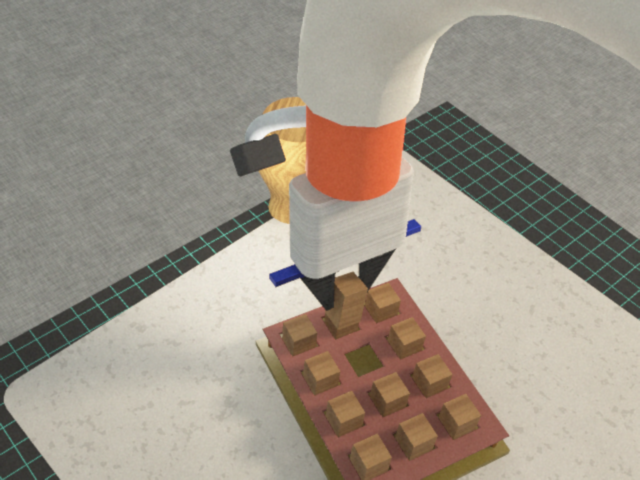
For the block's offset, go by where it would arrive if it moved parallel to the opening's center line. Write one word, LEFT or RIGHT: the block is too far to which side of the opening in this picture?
LEFT

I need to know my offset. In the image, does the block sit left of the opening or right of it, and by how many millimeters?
Left of it, 21 mm

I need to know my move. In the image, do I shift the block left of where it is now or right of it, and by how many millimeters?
Right of it, 21 mm

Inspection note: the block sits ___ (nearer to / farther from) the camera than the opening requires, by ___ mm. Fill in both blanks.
Farther from, 15 mm

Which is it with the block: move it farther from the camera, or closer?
Move it closer to the camera, 15 mm.

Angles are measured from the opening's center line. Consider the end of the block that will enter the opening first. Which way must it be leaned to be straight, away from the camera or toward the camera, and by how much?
Away from the camera, 7°

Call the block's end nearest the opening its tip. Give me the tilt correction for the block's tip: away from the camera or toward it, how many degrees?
Away from the camera, 7°
